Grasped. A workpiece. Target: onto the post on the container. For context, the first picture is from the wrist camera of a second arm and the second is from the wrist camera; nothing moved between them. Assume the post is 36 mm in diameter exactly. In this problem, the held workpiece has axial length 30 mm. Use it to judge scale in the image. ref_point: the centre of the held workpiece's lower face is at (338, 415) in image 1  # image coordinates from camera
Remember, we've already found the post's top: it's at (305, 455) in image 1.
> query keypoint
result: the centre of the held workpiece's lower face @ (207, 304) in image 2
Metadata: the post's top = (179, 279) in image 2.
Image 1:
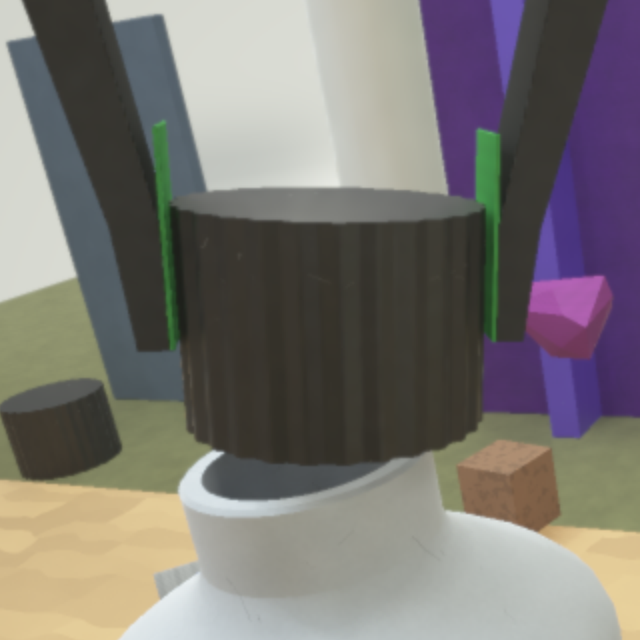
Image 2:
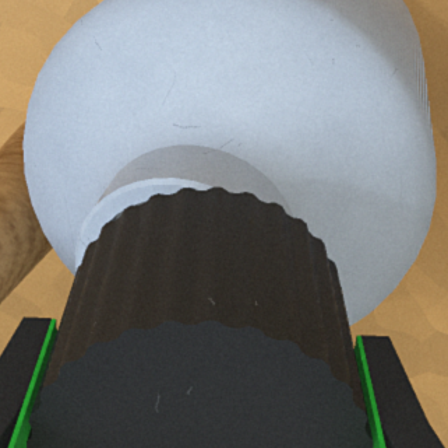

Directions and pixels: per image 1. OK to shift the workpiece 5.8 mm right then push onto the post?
Not yet. That move goes the wrong way. Swing the workpiece's rear end 10° left, pivoting on its leading end. Shift the workpiece 5.8 mm left. Then slide it straight on.
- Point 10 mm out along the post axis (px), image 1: (289, 390)
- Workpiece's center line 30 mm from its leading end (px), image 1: (331, 202)
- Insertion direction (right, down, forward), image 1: [0.13, 0.92, 0.36]
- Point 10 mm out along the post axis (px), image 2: (163, 317)
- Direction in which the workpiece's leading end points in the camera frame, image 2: [0.02, -0.44, 0.90]
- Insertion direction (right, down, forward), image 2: [0.20, -0.42, 0.88]
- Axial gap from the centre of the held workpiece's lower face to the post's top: 5.0 mm
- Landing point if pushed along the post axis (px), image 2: (214, 285)
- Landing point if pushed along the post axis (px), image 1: (345, 447)
